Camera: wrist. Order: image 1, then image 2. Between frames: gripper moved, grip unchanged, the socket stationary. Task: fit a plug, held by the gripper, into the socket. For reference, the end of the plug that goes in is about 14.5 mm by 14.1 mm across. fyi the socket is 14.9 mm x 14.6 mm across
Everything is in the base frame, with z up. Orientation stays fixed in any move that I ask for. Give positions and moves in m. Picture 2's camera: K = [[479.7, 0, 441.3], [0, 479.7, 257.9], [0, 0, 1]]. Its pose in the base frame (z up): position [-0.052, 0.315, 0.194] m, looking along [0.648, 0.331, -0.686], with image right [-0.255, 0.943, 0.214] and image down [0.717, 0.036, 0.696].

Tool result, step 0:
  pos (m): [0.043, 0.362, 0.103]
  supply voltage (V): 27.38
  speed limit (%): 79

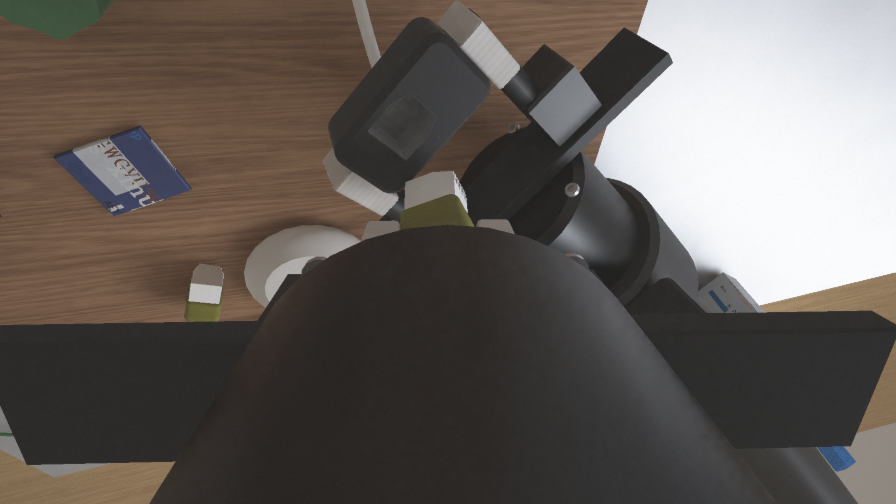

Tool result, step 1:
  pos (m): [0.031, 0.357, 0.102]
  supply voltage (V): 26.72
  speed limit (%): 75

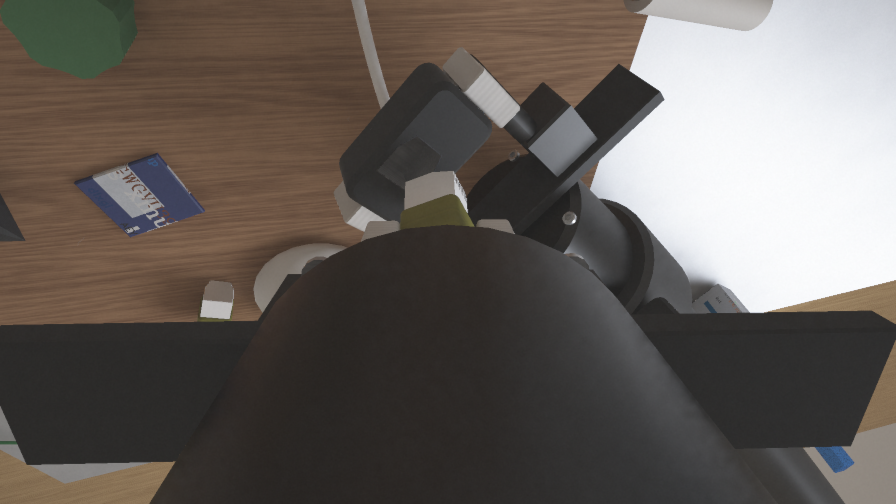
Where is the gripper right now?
[0.031, 0.357, 0.102]
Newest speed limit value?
75%
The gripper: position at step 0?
[0.043, 0.362, 0.103]
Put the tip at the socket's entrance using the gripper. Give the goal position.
[0.026, 0.349, 0.098]
